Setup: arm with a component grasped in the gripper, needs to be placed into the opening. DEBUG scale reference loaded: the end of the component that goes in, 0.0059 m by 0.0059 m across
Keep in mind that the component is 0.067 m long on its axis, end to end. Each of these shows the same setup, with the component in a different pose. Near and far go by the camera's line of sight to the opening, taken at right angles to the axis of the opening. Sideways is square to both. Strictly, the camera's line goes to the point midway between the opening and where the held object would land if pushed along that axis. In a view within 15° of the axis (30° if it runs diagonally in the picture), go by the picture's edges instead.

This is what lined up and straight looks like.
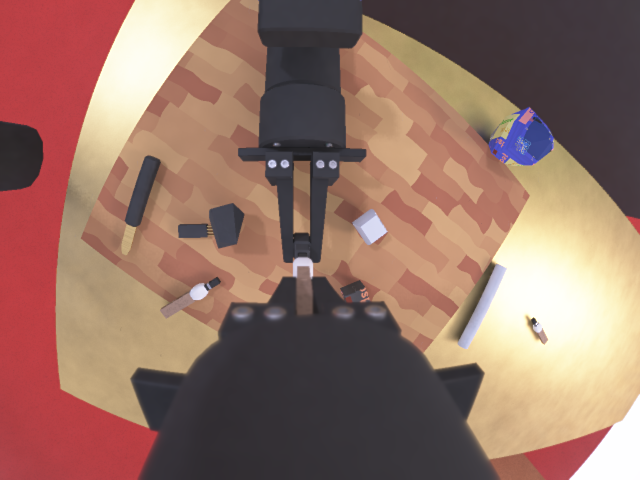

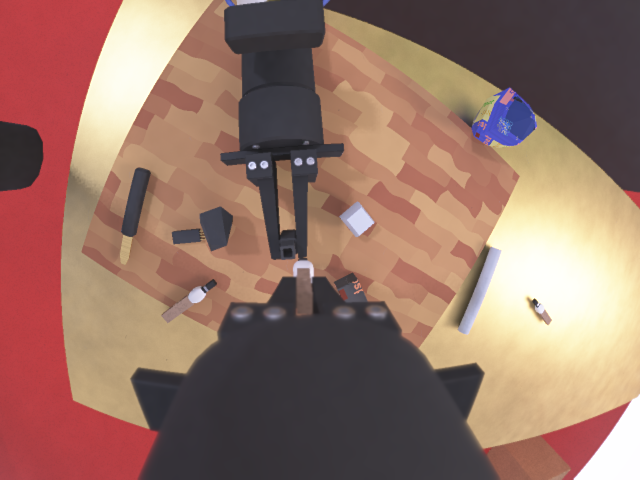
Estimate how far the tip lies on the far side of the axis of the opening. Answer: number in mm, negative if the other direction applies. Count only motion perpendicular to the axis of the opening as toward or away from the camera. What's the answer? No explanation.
3.4
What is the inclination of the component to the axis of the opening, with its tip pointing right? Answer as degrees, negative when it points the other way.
0.5
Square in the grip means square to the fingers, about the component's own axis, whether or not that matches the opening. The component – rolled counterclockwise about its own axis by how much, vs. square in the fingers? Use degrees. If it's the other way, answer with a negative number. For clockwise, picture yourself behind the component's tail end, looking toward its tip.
1.6
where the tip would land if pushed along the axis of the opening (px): [302, 258]

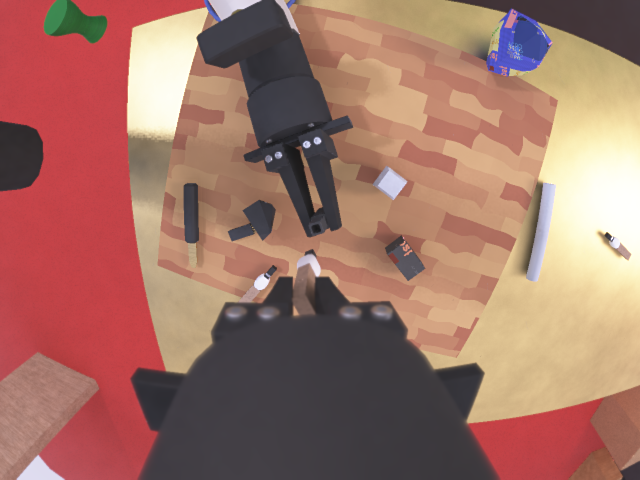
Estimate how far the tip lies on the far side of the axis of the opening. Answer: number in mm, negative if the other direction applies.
5.7
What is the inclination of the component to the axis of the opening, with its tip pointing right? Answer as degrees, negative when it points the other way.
-6.6
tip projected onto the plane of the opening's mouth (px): [319, 239]

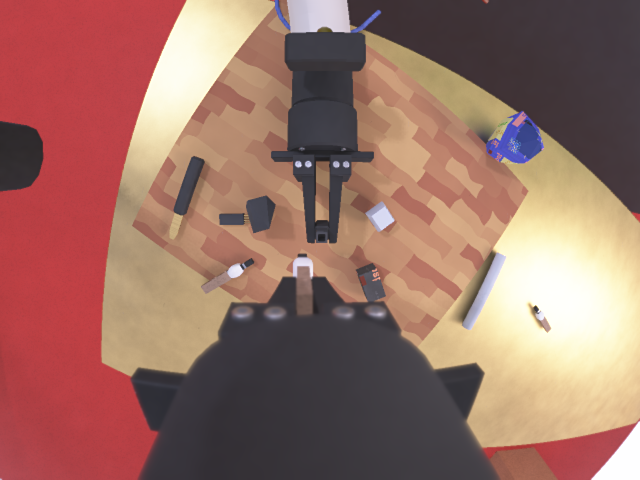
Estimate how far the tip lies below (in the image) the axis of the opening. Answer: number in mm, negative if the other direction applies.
-0.2
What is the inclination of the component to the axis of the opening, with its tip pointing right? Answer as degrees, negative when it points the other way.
-5.0
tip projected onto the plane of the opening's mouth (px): [307, 237]

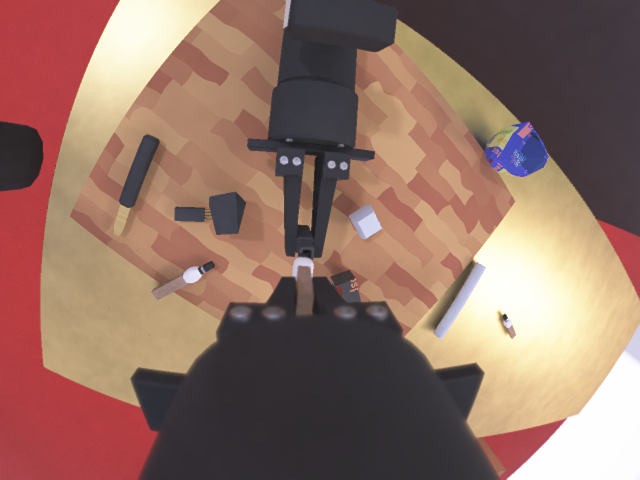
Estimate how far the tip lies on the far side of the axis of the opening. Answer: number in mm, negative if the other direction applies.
-1.5
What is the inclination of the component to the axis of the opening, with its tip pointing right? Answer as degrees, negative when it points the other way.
2.8
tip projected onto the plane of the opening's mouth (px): [301, 253]

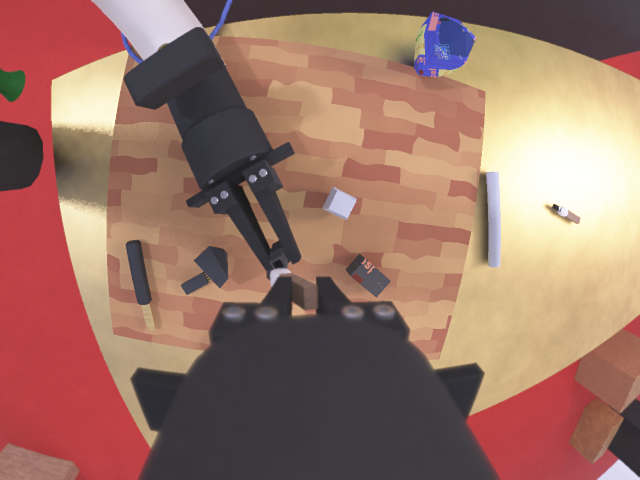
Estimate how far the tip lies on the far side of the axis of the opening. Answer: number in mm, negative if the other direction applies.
2.3
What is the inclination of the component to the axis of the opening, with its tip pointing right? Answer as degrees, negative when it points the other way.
-16.5
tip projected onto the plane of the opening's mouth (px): [272, 267]
